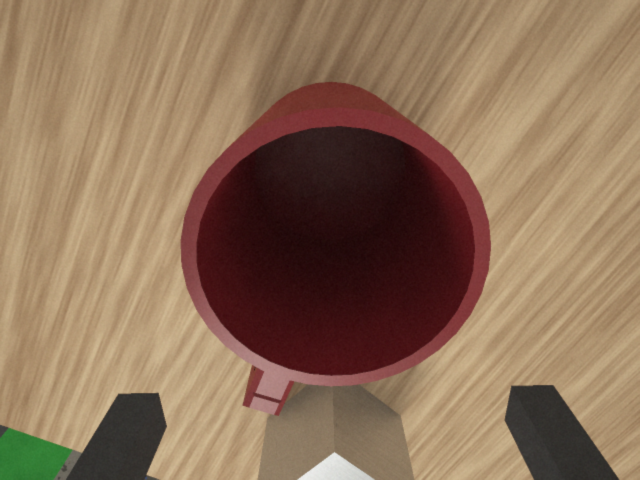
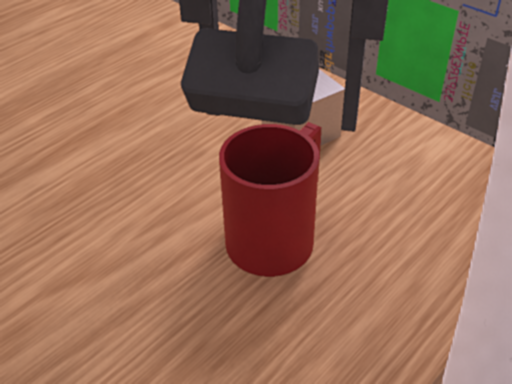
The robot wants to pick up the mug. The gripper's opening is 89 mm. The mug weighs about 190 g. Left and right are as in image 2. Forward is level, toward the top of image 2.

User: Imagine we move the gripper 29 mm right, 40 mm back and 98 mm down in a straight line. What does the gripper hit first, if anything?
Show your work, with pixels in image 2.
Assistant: Path of the gripper's tip: (280, 120) to (318, 249)
Height above the table: 91 mm to -6 mm
After 44 mm, a finger hits the mug at (236, 151).
Answer: The mug
